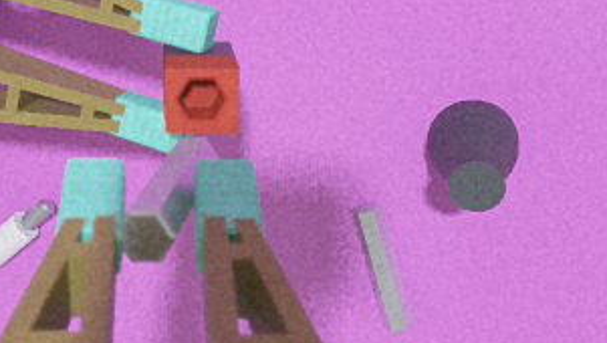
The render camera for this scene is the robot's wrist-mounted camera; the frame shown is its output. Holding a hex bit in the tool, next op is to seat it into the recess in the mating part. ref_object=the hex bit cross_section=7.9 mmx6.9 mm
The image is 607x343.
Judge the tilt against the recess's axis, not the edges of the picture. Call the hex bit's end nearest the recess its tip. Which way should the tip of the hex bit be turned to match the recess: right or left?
Left

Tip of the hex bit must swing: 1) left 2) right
1

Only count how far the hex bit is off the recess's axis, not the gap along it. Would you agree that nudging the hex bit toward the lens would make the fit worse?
No

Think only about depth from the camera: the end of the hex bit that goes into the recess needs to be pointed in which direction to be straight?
Toward the camera

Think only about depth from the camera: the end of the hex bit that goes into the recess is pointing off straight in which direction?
Away from the camera

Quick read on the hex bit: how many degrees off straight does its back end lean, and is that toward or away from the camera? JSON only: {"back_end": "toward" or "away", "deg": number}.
{"back_end": "toward", "deg": 4}

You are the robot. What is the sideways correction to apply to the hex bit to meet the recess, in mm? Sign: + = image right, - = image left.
+2 mm

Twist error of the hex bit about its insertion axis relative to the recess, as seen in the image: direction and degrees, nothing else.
counterclockwise 4°
